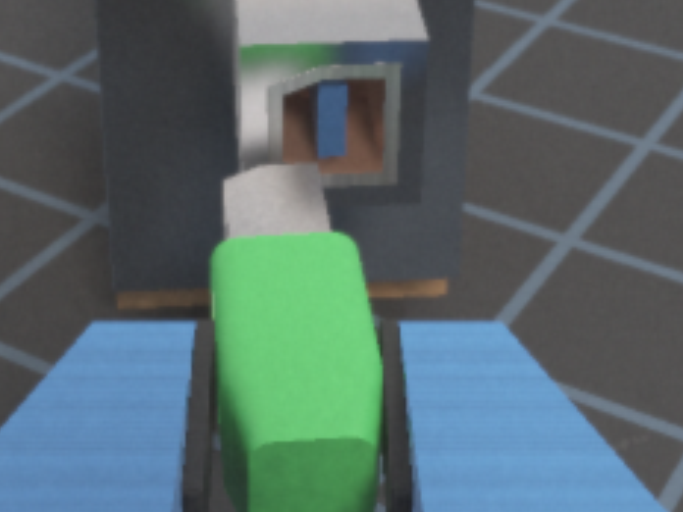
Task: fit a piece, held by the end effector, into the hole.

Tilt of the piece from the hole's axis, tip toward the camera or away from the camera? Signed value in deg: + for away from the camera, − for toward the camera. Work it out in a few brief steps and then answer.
Tip at (270, 206)
30 mm back along its center line: (309, 477)
If it were straight, that would be at (296, 472)
The difference has a component of 6.1 px away from the camera
At about 12.01 px/mm, that's 6.1 / 12.01 = 0.5 mm
Its rear end leans asin(0.5 / 30) = 1° that way, so its tip points toward the camera
Answer: -1
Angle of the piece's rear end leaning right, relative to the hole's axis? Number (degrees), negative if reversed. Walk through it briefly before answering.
Tip at (270, 206)
30 mm back along its center line: (309, 477)
If it were straight, that would be at (296, 472)
The difference has a component of 11.9 px right
At about 15.94 px/mm, that's 11.9 / 15.94 = 0.7 mm
Its rear end leans asin(0.7 / 30) = 1° that way, so its tip points left
Answer: 1
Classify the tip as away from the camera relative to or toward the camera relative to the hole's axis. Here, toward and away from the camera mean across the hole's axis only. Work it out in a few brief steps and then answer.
Tip at (270, 206), hole at (333, 127)
Gap along the axis ≈ 1.7 mm
Pushed straight in, it lands at (269, 194)
Its miss has a component of 58.2 px away from the camera
Scale that way ≈ 10.75 px/mm
Offset = 58.2 / 10.75 = 5.4 mm
Answer: away
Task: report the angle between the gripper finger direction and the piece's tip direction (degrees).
6°
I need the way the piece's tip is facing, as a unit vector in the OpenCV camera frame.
[-0.10, -0.49, 0.86]
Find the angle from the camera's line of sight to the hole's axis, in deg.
31°
